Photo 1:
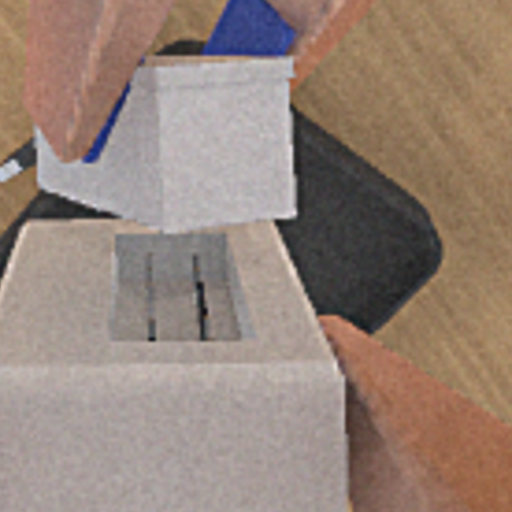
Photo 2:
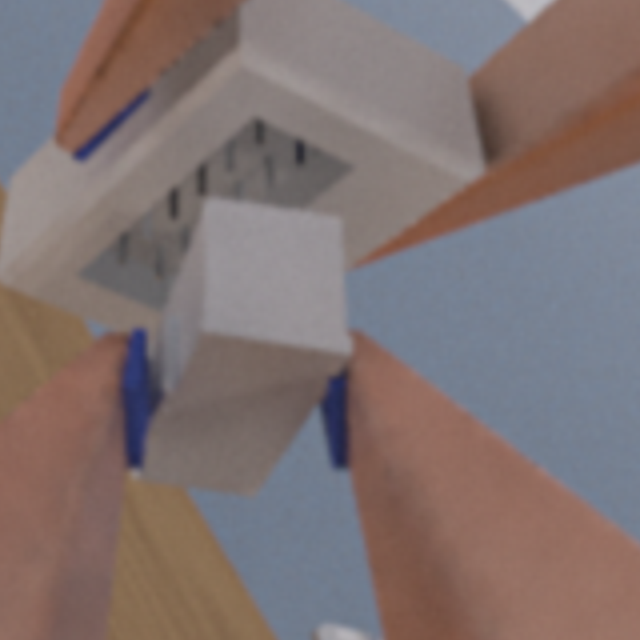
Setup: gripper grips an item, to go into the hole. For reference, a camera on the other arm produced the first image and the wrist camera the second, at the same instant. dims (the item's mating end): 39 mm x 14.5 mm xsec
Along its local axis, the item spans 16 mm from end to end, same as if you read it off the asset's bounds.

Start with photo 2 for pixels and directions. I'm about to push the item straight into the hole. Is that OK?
No. Tilt the item's rear end 5° nearer to the camera, pivoting on its leading end. Roll it 23° clockwise, as seen from its rear end. Move the item 3.4 mm to the left. Then guide it straight in.

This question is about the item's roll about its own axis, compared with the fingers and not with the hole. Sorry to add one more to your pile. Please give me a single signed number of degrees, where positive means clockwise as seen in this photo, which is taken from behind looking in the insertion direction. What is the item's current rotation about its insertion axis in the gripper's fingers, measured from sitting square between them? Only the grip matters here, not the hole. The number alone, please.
14

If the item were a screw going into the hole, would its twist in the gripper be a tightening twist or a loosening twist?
It would be a tightening twist of 14 degrees.
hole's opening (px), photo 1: (175, 279)
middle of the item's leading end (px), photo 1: (152, 201)
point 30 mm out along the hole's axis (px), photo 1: (169, 24)
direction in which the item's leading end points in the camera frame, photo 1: [0.06, 1.00, 0.00]
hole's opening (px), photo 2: (206, 225)
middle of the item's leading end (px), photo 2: (234, 291)
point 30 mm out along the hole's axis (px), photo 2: (204, 451)
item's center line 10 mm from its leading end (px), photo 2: (232, 370)
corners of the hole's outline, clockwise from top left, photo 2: (74, 275), (254, 116), (356, 167), (167, 315)
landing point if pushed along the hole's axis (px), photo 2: (233, 224)
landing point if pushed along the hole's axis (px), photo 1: (154, 285)
